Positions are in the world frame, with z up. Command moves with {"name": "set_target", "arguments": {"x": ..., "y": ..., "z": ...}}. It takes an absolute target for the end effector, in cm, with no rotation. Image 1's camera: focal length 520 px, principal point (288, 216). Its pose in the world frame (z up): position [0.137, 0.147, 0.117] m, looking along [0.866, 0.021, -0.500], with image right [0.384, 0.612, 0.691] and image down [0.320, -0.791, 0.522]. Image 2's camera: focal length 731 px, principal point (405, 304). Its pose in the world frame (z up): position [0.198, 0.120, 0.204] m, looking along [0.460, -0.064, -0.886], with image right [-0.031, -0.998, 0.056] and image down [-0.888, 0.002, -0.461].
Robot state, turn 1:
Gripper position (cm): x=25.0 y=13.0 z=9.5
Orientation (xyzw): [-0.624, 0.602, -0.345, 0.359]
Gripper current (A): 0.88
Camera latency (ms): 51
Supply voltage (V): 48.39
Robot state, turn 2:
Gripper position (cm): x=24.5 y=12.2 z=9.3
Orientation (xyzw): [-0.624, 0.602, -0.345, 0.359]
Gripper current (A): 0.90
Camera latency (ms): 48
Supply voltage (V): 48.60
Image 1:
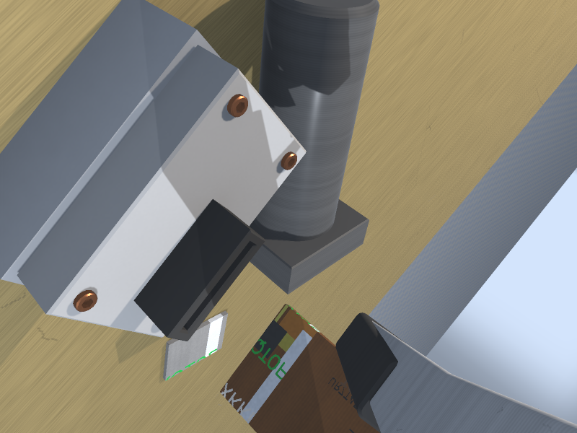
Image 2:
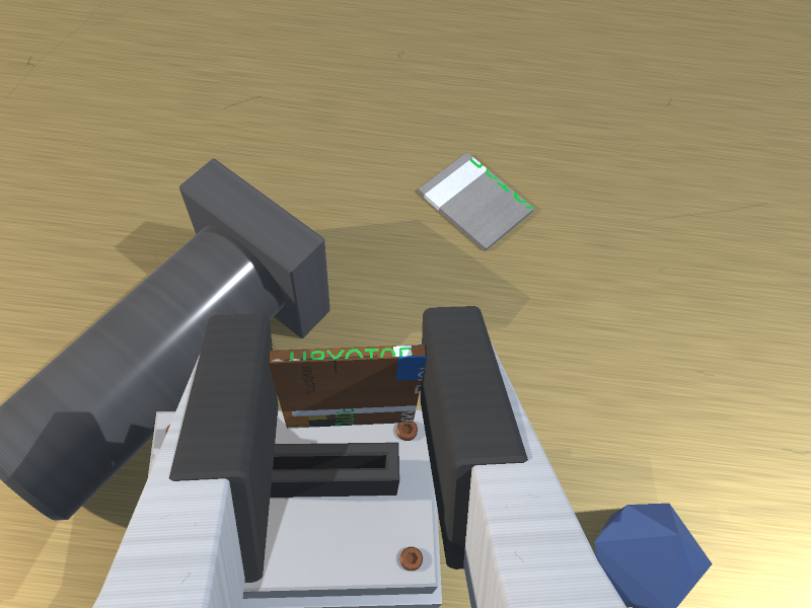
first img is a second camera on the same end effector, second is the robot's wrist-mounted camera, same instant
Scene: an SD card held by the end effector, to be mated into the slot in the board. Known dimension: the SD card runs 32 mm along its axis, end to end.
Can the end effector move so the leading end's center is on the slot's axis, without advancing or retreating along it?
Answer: {"name": "set_target", "arguments": {"x": 24.1, "y": 12.7, "z": 9.3}}

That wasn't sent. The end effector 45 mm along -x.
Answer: {"name": "set_target", "arguments": {"x": 20.0, "y": 12.2, "z": 9.3}}

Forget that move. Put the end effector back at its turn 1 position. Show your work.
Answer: Now at x=24.5 y=12.2 z=9.3
Move by x=0.5 y=0.8 z=0.2
x: 24.5 + 0.5 = 25.0
y: 12.2 + 0.8 = 13.0
z: 9.3 + 0.2 = 9.5
Final answer: {"name": "set_target", "arguments": {"x": 25.0, "y": 13.0, "z": 9.5}}
